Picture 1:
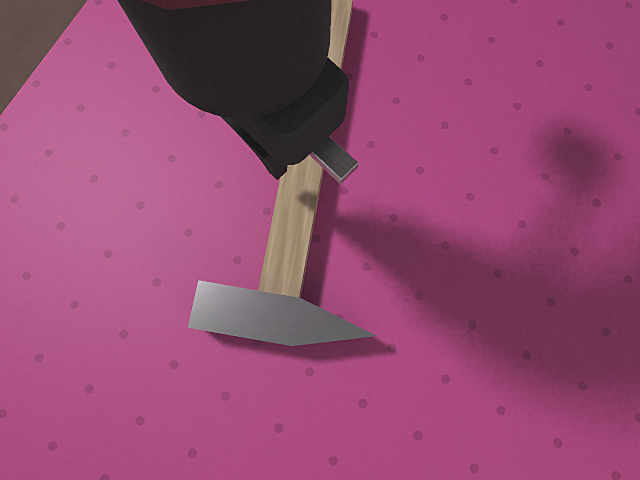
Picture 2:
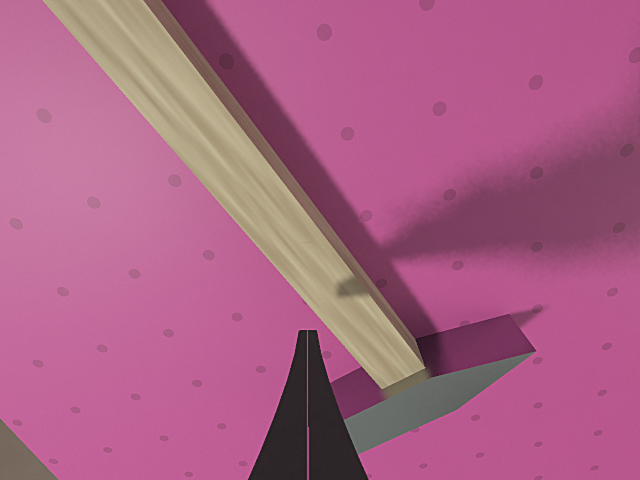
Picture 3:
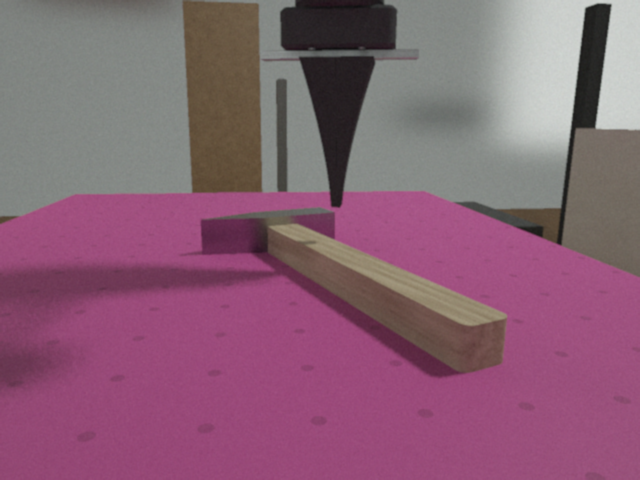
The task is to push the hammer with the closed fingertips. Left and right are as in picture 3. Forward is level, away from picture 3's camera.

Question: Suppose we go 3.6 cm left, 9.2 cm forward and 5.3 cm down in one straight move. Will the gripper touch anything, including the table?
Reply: Yes
